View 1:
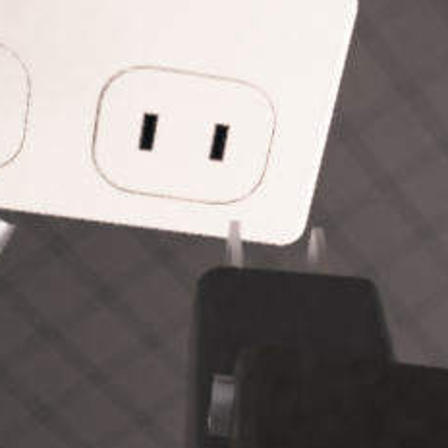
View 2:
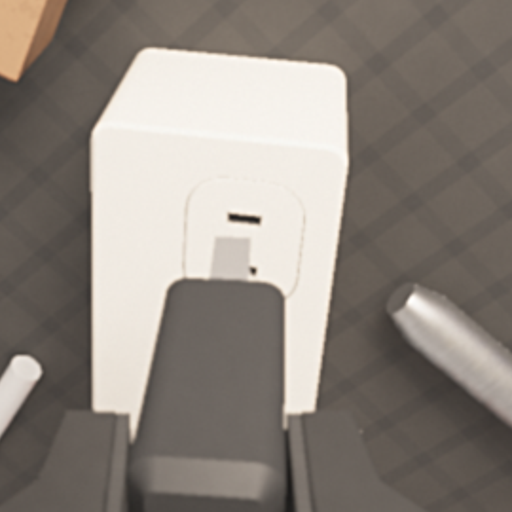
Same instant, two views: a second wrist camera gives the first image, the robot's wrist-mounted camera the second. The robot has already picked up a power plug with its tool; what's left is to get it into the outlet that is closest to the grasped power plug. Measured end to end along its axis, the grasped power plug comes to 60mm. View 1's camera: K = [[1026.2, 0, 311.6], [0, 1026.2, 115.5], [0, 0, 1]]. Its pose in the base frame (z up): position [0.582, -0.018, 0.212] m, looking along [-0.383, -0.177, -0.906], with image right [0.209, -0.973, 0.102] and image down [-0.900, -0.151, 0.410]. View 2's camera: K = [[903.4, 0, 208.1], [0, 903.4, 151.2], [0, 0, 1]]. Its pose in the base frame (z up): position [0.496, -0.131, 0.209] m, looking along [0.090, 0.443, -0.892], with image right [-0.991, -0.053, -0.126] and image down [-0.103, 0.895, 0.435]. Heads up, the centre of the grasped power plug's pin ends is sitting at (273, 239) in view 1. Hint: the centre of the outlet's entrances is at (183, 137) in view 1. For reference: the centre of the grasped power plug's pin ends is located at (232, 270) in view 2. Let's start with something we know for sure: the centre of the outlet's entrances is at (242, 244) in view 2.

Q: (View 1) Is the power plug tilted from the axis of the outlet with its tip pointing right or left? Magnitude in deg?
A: 0°
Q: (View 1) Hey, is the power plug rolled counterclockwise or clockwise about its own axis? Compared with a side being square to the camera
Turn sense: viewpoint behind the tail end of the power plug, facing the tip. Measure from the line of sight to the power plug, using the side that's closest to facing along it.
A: Clockwise
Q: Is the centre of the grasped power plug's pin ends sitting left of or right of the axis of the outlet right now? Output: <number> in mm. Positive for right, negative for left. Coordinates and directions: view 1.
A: +13.8
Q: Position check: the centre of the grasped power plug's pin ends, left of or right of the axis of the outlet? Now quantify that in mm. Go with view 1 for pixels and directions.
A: 13.8 mm right
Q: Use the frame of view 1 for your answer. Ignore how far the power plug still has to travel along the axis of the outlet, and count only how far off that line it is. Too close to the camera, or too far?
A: Too far.
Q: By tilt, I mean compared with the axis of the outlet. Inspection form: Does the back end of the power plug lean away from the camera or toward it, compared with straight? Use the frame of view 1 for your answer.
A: The back end leans 3° away from the camera.
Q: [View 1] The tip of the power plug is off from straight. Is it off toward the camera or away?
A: toward
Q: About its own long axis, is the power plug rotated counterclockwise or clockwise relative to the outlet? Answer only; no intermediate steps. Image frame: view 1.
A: Counterclockwise
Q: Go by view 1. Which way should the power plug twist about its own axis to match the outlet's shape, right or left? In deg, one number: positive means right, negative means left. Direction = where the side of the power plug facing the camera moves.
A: +3
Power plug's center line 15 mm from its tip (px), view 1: (280, 299)
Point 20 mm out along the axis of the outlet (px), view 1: (182, 190)
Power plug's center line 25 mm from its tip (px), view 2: (222, 362)
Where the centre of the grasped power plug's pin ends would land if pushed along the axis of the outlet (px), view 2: (248, 186)
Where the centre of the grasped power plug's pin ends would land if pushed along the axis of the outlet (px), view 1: (261, 150)
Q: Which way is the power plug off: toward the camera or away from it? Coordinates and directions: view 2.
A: Toward the camera, 14.1 mm.
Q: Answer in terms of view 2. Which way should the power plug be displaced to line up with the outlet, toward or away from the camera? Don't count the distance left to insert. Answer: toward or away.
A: away
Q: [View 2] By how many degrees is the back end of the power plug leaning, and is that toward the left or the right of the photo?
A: 3°, toward the right.
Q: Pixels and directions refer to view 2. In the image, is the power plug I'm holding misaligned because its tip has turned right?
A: No
